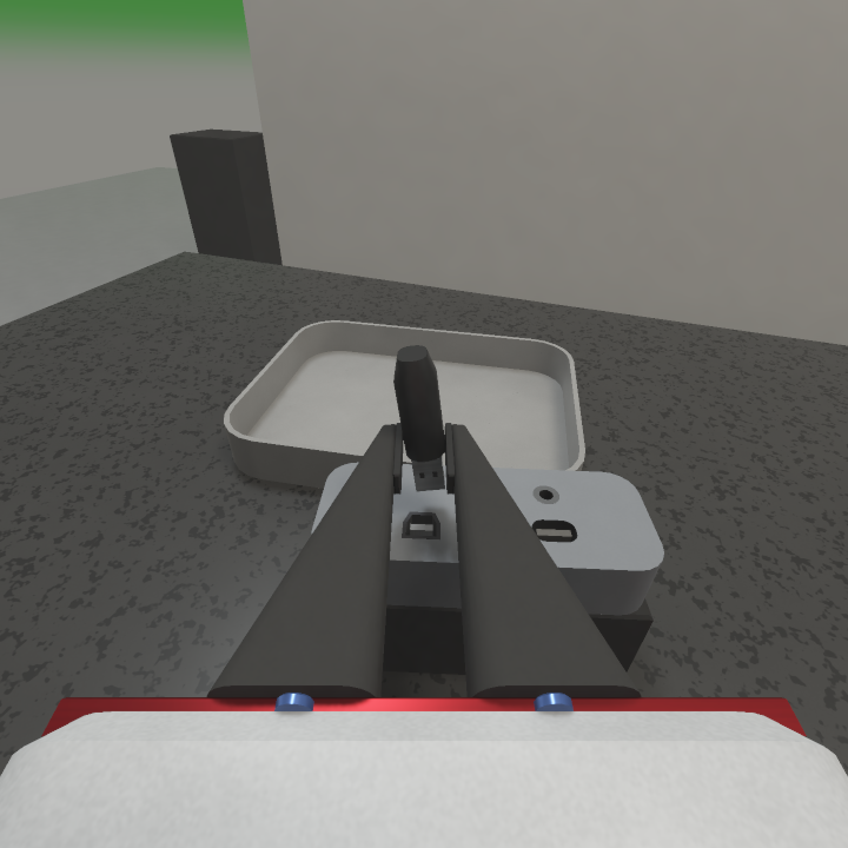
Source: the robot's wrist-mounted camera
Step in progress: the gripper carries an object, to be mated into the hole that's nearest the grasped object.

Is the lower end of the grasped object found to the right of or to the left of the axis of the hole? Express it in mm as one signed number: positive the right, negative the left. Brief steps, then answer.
Tip at (430, 482), hole at (421, 525)
Gap along the axis ≈ 10.1 mm
Pushed straight in, it lands at (429, 507)
Its miss has a component of 7.8 px to the right
Scale that way ≈ 3.49 px/mm
Offset = 7.8 / 3.49 = 2.2 mm
=> +2.2

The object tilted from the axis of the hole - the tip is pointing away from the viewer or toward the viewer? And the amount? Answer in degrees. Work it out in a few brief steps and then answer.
If it were straight, the object would be seen about 47° from end-on
It's seen about 50° from end-on
Its upper end leans 50 - 47 = 3° away from the viewer, so its tip points toward the viewer
=> Toward, 3 deg

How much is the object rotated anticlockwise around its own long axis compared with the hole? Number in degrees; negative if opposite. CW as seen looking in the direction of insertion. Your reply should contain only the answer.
+2

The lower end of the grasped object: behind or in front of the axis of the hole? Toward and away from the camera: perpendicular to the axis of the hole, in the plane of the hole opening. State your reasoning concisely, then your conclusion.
Tip at (430, 482), hole at (421, 525)
Gap along the axis ≈ 10.1 mm
Pushed straight in, it lands at (429, 507)
Its miss has a component of 17.7 px away from the viewer
Scale that way ≈ 2.58 px/mm
Offset = 17.7 / 2.58 = 6.9 mm
=> Behind

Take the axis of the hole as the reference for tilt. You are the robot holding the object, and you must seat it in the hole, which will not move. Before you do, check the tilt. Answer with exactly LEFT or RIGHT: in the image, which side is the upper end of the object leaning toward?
LEFT
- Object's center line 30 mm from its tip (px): (417, 389)
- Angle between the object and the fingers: 96 deg
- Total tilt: 8 deg
